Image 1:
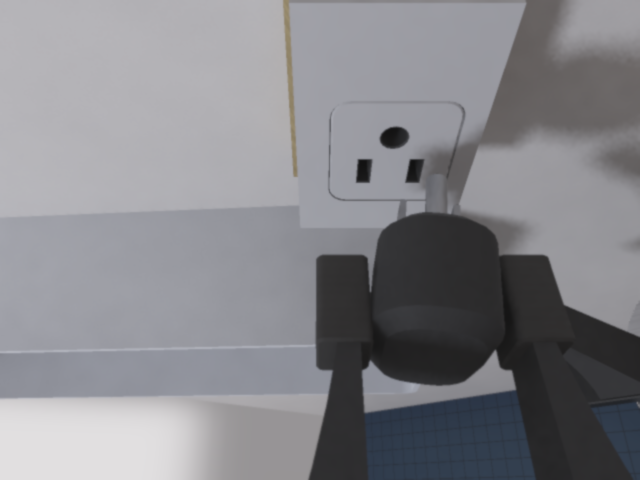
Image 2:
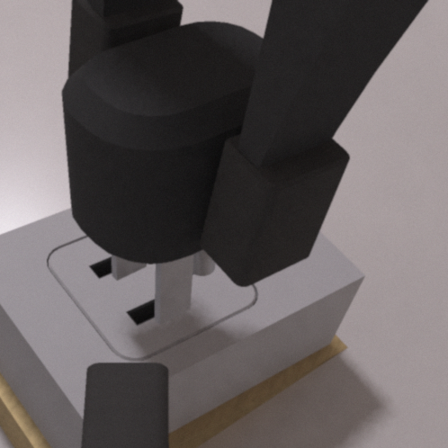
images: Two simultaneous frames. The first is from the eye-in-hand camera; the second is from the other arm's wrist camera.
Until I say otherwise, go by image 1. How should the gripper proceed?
Tilt the held component's back end 8° to the right, pivoting on its tip. Move the held component 8.0 mm to the left and 5.5 mm toward the viewer. Then guide it straight in.
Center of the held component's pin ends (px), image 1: (431, 195)
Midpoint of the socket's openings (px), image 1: (391, 156)
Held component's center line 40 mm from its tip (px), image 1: (429, 355)
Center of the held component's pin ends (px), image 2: (174, 282)
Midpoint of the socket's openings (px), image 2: (153, 276)
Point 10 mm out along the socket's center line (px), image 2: (160, 240)
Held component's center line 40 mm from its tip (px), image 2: (183, 71)
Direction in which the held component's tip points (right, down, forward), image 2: [-0.02, 0.66, 0.75]
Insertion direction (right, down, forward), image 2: [-0.14, 0.59, 0.79]
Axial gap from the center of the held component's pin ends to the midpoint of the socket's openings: 9.7 mm
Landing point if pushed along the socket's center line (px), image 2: (166, 316)
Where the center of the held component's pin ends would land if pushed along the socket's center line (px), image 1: (426, 166)

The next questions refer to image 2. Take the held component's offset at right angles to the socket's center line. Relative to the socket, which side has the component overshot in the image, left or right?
Right

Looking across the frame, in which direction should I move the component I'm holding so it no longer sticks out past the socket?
To the left.
